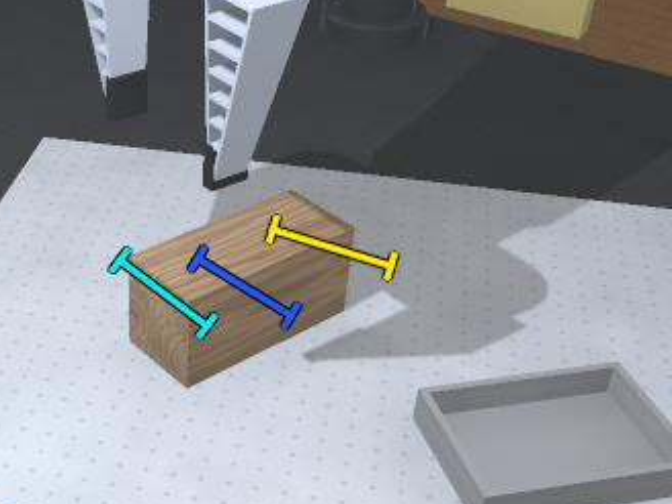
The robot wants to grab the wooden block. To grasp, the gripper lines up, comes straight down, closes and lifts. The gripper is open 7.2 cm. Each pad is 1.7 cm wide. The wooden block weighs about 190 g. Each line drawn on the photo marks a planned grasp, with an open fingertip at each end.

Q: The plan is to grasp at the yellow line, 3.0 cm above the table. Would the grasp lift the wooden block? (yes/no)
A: no
